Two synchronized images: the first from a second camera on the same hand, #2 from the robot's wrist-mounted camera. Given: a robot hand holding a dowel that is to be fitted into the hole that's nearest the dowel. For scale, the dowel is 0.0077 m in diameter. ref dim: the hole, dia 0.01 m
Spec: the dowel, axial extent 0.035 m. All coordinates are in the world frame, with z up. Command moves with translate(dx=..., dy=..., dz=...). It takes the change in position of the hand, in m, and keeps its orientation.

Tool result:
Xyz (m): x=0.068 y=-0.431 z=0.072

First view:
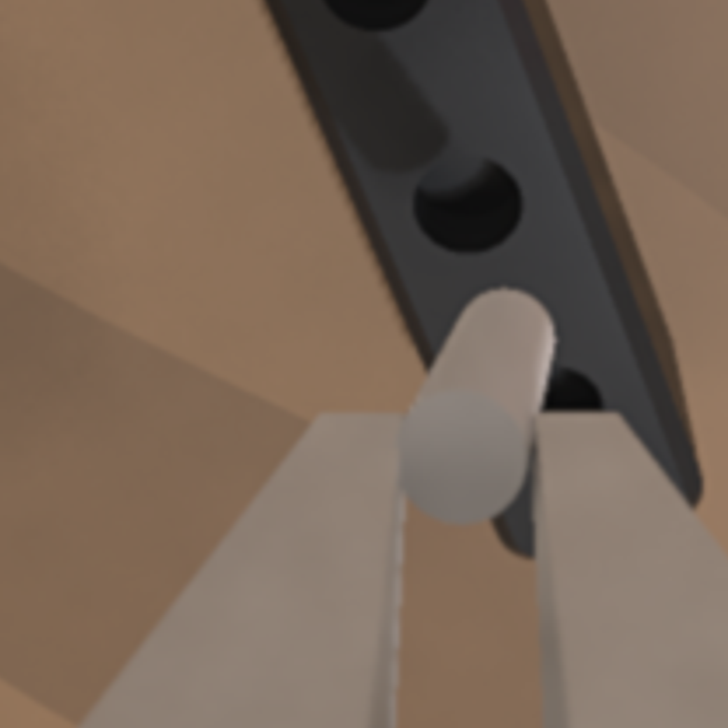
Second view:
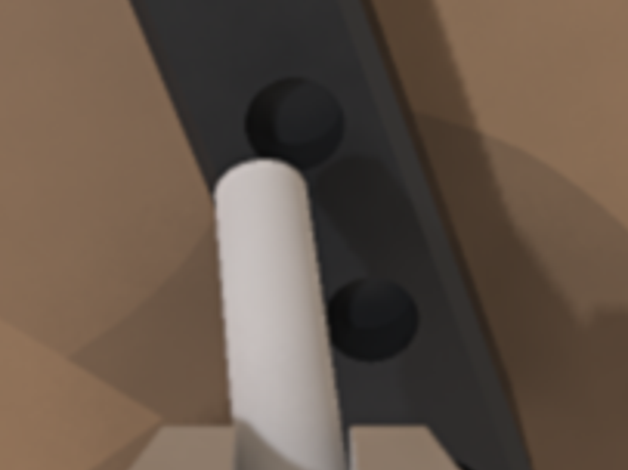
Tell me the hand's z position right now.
0.072 m
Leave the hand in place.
translate(dx=0.000, dy=0.000, dz=0.000)
